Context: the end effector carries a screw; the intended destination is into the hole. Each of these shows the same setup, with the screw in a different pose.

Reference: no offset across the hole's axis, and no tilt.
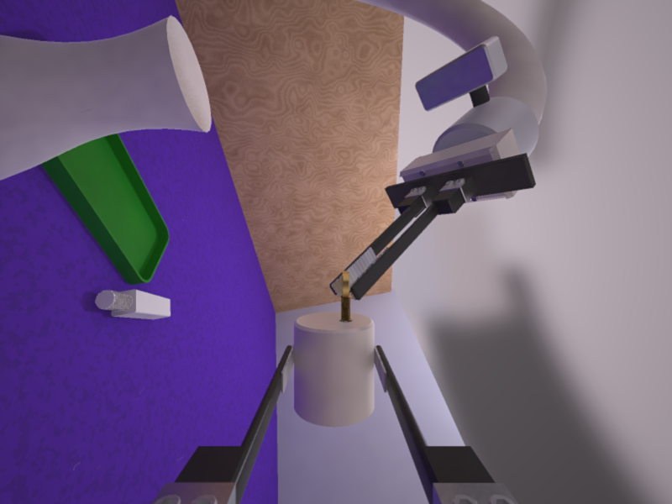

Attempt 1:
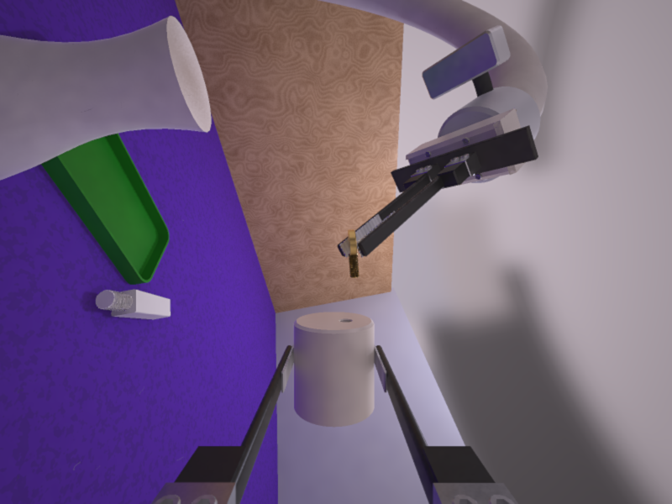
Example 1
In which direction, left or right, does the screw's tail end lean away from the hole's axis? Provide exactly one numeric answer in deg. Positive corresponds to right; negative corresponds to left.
-3.8
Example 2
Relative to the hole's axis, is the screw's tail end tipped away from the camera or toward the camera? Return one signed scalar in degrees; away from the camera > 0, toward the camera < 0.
-7.7
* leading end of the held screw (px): [354, 276]

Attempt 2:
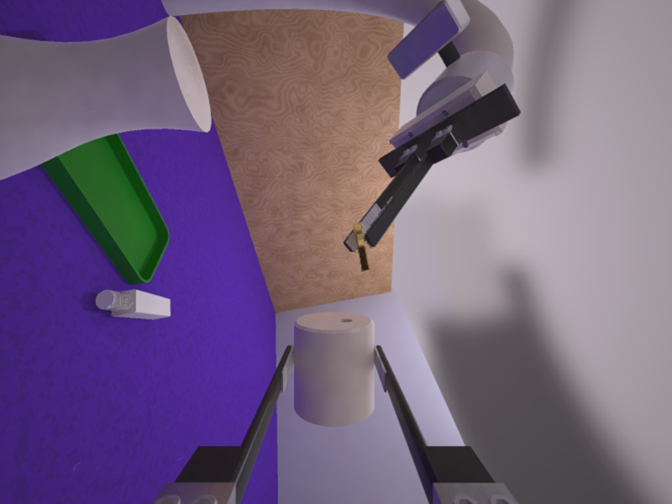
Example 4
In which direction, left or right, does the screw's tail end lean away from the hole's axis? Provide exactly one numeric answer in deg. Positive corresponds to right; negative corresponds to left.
-10.9
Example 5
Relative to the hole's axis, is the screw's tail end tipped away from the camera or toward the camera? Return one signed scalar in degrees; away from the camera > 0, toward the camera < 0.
2.5
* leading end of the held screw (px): [365, 270]

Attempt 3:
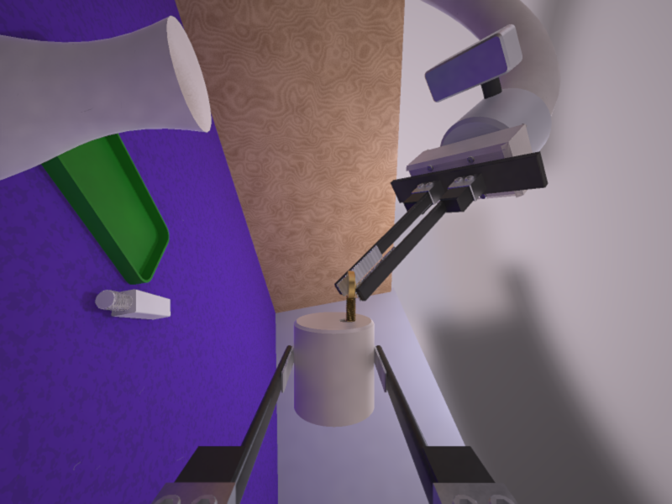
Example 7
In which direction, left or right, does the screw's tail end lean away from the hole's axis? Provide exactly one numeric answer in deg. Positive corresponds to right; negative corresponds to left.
0.9
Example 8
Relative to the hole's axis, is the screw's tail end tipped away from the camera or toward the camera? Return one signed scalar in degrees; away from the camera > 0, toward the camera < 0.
-2.7
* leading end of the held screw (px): [350, 320]

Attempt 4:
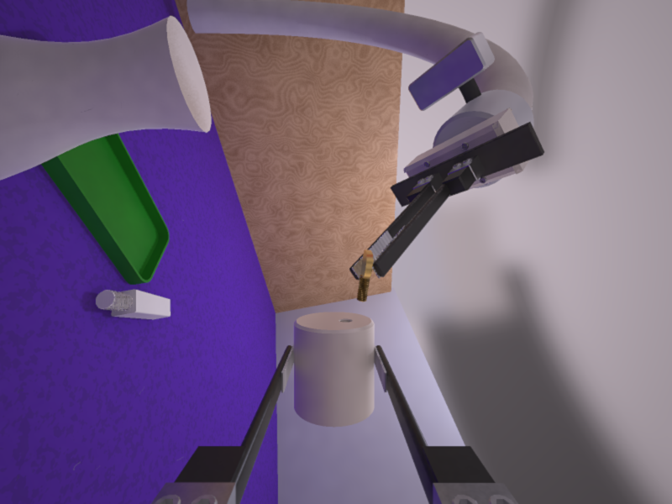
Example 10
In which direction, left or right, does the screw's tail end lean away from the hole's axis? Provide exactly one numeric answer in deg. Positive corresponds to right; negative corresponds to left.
8.2
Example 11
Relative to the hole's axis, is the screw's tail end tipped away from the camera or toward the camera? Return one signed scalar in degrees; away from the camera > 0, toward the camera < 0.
-11.0
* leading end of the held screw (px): [361, 299]

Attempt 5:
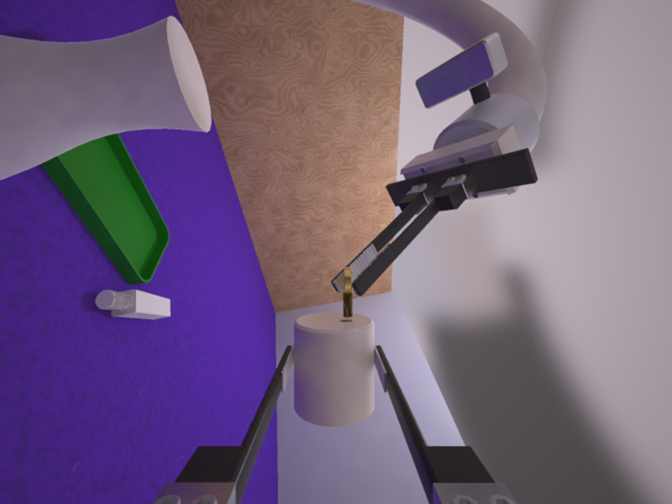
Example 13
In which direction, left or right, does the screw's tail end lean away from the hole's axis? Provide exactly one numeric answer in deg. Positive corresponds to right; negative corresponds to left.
-0.3
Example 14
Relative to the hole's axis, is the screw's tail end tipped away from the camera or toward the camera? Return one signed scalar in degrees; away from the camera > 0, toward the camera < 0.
0.4
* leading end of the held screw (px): [347, 316]

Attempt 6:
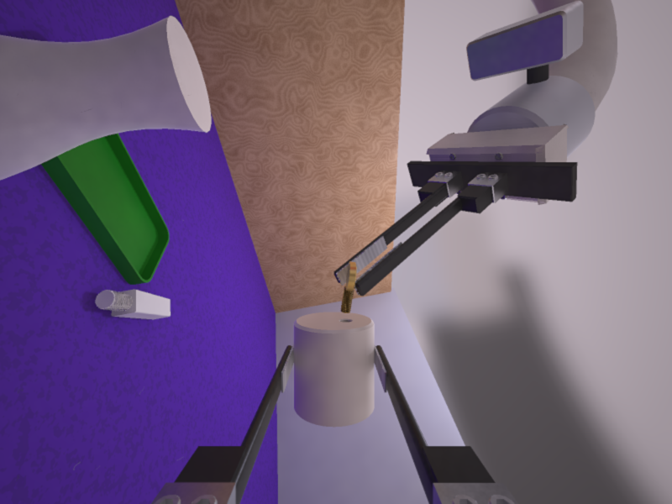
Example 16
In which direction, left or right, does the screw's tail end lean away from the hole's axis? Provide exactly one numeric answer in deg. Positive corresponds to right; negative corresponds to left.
8.9
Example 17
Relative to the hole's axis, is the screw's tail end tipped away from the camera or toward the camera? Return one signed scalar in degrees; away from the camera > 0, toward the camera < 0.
-10.8
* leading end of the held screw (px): [345, 311]
